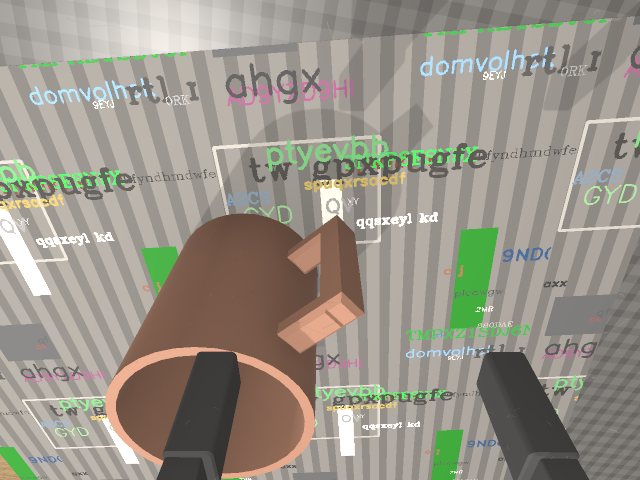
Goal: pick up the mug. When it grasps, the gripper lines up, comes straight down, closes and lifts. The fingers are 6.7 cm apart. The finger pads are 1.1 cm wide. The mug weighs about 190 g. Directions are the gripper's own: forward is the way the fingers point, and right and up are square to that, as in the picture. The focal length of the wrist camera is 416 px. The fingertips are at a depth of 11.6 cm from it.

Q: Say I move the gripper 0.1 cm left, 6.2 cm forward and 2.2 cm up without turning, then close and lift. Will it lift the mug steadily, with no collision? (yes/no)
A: no
